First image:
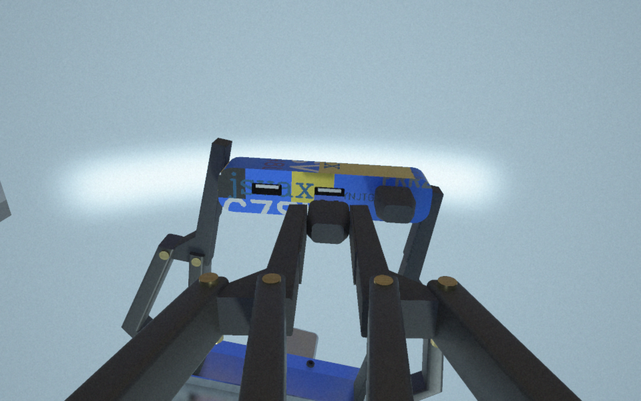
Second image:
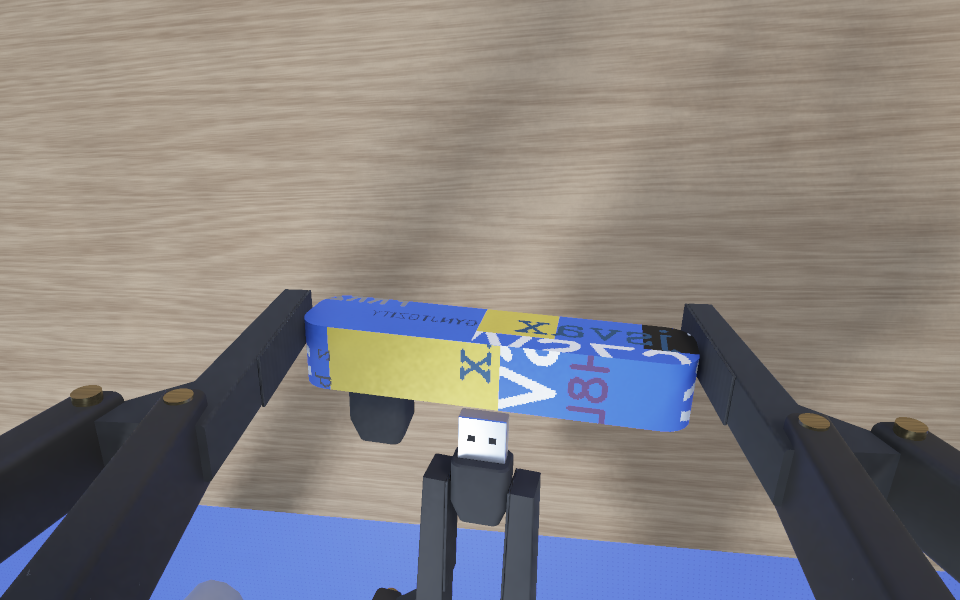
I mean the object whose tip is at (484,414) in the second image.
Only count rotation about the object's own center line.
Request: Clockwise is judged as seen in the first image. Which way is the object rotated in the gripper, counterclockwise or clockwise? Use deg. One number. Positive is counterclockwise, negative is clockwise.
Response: -3

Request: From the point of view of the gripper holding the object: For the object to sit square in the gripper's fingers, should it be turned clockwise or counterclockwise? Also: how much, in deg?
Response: 3° counterclockwise
